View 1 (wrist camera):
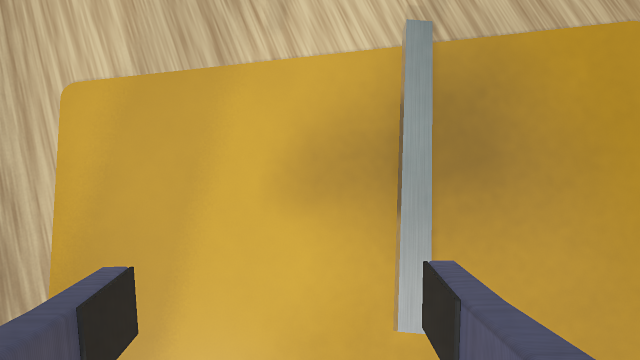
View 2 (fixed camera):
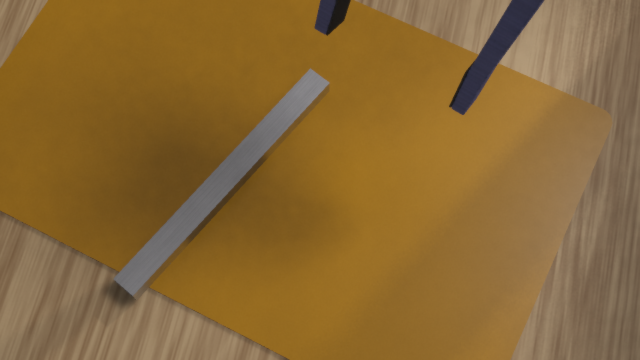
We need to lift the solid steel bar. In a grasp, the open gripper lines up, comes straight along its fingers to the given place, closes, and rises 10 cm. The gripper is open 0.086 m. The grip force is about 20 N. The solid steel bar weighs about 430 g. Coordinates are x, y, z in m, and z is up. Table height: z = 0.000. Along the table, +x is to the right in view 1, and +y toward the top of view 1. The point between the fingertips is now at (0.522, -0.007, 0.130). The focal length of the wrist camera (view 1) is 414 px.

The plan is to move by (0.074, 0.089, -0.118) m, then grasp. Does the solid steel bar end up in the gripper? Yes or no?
Yes

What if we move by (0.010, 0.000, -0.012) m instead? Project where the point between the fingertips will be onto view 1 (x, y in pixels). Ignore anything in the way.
(312, 298)

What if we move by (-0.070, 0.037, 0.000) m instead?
(70, 179)

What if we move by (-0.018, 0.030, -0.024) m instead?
(239, 217)
